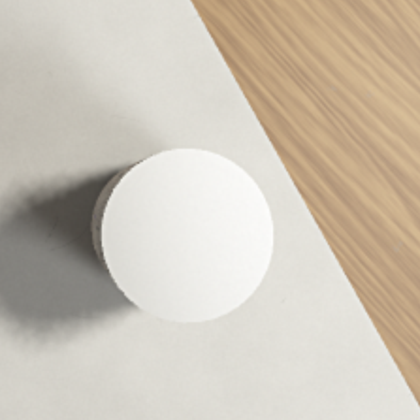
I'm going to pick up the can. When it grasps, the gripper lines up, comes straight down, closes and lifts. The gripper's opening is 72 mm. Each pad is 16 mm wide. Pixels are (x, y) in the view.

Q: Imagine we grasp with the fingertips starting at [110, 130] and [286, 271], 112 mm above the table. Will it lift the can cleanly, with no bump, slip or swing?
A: Yes.
